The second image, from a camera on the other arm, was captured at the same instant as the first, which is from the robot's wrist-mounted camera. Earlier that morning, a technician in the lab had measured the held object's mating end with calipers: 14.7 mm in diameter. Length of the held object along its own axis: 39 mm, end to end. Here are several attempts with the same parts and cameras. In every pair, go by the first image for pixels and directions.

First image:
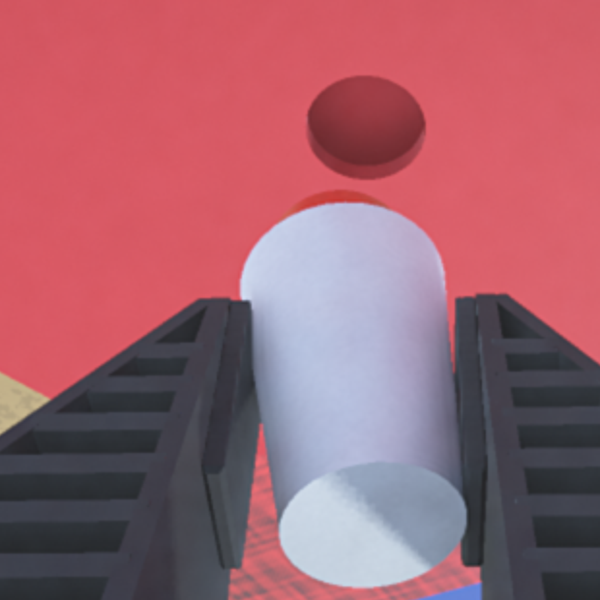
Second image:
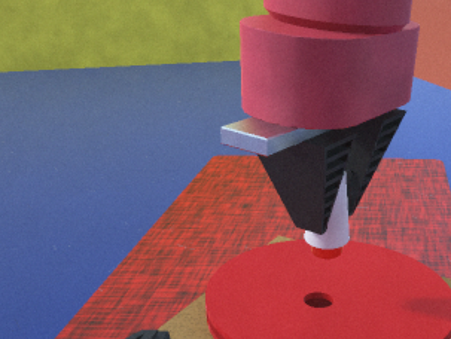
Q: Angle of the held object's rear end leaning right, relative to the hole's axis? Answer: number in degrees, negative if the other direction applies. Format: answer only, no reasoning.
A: 6.5
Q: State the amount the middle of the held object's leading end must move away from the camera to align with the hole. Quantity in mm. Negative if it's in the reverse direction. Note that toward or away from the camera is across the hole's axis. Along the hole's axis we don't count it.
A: 1.6
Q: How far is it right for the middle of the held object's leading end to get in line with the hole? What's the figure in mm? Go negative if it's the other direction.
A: 2.4
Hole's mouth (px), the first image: (365, 129)

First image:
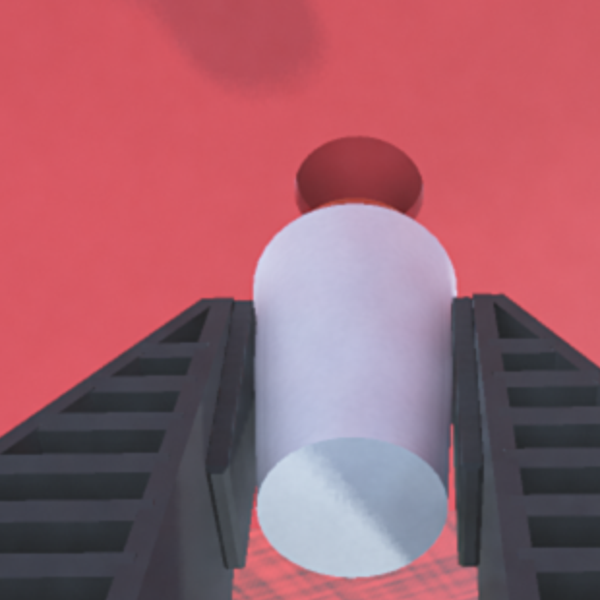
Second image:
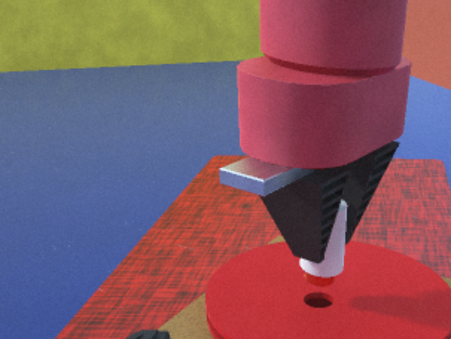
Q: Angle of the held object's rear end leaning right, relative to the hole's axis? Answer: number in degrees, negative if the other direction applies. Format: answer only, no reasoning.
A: 1.1
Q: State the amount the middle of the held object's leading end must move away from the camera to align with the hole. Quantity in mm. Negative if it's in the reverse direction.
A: 0.0
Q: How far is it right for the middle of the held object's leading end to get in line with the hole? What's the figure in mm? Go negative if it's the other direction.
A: 0.0
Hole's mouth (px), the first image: (359, 192)

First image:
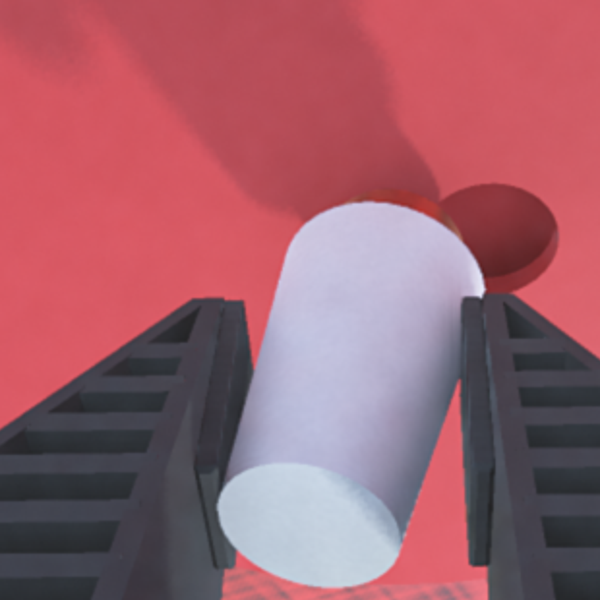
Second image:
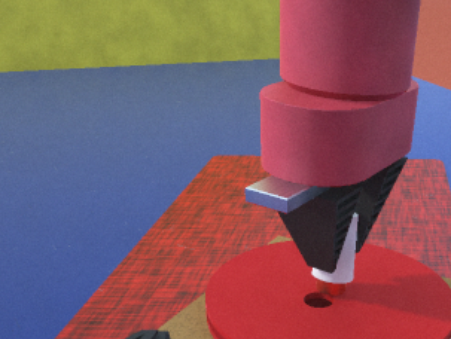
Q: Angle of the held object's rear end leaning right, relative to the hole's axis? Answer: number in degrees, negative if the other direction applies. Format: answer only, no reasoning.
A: -10.2
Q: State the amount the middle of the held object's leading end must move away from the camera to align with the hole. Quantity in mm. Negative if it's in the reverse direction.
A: 1.3
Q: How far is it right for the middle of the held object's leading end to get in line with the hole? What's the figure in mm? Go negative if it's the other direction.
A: 9.9
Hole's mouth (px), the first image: (489, 242)

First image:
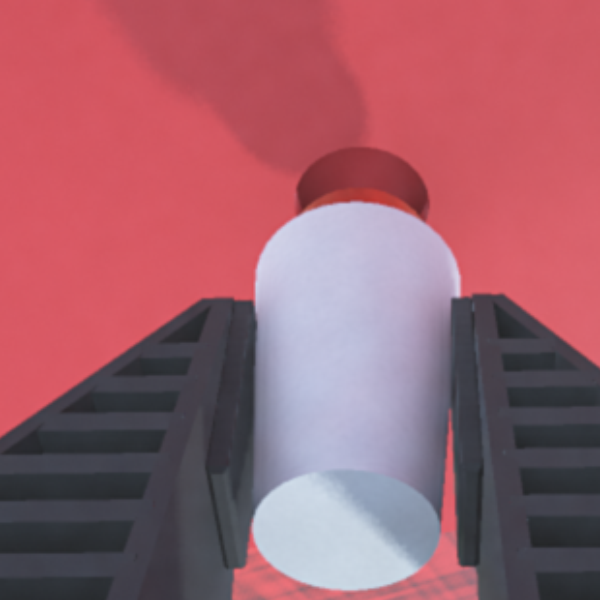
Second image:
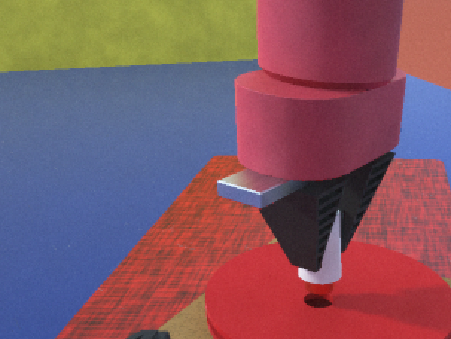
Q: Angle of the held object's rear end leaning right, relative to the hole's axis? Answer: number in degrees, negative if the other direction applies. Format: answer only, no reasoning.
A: 0.0
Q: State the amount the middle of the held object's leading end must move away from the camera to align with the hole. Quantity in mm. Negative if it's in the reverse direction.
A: 0.0
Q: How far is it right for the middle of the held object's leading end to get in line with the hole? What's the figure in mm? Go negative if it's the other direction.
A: 0.0
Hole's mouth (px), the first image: (361, 205)

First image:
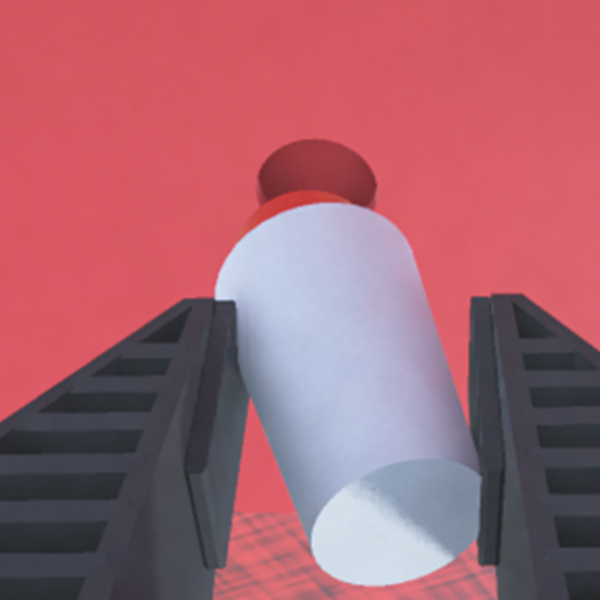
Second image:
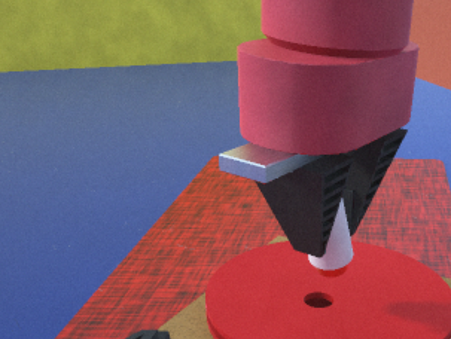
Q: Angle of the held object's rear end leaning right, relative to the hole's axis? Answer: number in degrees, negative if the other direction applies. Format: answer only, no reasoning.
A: 15.6
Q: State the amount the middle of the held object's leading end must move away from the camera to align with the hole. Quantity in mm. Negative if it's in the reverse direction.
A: 6.4
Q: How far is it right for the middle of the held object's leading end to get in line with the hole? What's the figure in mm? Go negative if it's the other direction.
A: 1.1
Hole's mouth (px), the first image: (316, 191)

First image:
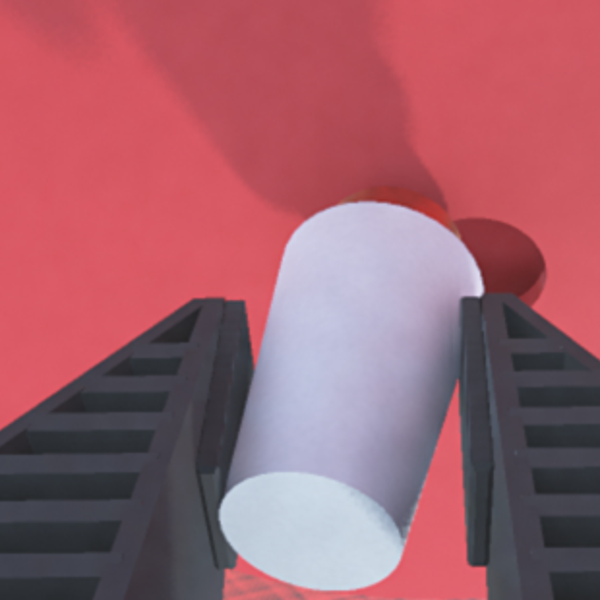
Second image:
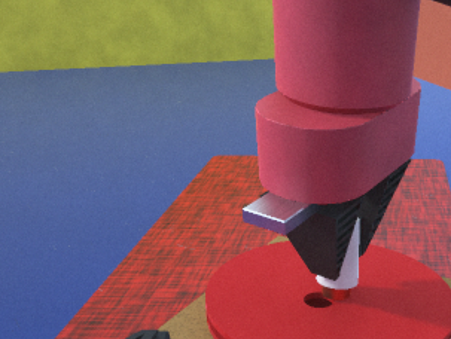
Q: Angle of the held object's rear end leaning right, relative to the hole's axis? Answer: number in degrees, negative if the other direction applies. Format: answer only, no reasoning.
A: -4.8
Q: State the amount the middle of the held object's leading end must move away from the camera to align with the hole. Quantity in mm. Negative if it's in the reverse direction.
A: 4.0
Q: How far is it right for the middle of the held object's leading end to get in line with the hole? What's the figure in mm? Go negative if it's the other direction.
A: 9.2
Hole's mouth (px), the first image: (477, 274)
